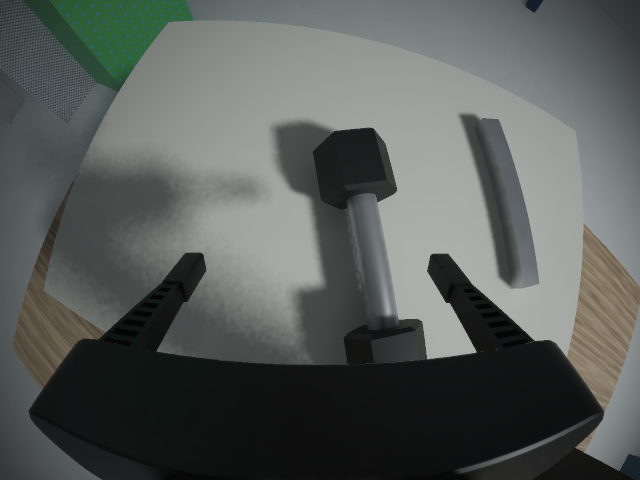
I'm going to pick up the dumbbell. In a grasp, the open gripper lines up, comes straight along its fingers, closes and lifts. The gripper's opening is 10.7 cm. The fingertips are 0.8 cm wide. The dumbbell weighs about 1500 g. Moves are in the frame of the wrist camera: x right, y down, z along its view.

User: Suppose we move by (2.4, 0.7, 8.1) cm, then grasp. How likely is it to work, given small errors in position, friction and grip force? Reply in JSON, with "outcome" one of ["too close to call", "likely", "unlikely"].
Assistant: {"outcome": "too close to call"}

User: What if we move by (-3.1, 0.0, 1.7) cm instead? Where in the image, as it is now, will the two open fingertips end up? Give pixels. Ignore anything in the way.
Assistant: (168, 258) and (360, 261)

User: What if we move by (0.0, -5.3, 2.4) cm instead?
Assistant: (223, 166) and (411, 167)
